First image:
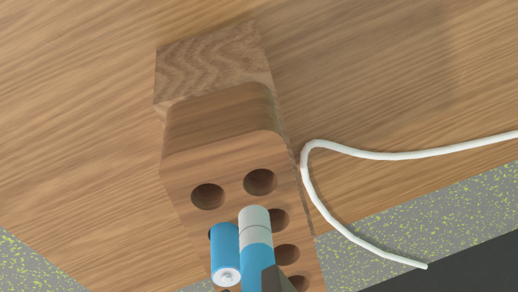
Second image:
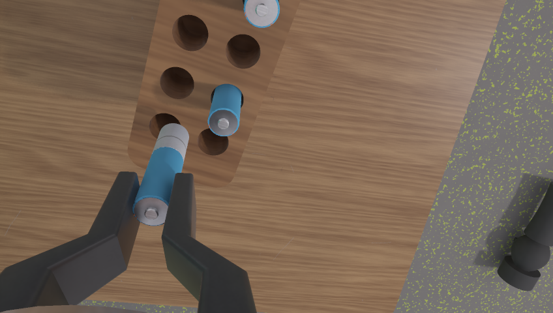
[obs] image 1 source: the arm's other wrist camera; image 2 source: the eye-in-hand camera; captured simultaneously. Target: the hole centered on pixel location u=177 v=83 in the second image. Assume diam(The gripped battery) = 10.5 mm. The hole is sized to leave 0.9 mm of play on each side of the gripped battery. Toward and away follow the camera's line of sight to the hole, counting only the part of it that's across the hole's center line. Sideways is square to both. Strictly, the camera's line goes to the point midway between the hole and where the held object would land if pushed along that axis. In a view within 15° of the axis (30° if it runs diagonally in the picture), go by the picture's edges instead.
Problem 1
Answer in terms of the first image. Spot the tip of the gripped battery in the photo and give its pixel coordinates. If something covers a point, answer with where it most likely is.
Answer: (253, 215)
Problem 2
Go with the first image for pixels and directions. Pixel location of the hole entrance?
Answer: (273, 221)
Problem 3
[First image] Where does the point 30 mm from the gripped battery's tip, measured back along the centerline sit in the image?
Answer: (259, 288)
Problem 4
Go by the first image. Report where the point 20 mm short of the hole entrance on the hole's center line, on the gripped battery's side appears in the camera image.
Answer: (280, 261)
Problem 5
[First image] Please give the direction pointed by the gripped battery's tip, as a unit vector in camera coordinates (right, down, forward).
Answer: [-0.07, -0.56, 0.83]
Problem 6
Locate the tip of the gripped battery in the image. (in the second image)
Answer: (174, 135)
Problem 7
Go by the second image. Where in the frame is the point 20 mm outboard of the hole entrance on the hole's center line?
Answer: (166, 104)
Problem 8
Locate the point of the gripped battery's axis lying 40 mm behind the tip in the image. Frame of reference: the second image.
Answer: (154, 202)
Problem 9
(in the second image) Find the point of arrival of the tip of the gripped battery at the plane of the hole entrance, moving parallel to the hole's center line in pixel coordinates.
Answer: (179, 122)
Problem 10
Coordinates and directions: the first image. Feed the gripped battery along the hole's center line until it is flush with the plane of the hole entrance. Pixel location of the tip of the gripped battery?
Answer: (250, 194)
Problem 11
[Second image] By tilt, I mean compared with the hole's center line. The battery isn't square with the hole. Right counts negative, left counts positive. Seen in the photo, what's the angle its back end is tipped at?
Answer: -2°
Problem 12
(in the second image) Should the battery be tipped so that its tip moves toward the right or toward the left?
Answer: Its tip should move toward the right.
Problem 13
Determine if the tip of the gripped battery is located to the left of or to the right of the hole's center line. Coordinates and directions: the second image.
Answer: Right
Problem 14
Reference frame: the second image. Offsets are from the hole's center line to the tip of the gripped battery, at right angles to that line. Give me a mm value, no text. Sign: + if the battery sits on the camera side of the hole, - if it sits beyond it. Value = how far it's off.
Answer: -15
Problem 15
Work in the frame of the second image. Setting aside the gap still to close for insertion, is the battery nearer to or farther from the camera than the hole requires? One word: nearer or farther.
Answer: farther
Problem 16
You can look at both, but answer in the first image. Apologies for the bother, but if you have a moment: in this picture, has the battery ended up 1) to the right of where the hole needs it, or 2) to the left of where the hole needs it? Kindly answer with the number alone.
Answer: 2
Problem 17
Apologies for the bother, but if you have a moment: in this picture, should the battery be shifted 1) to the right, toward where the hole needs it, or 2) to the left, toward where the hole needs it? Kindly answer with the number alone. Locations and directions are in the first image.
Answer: 1
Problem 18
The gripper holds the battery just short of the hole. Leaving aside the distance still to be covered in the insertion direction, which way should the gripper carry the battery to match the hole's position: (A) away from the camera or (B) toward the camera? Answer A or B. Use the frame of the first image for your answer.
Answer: A
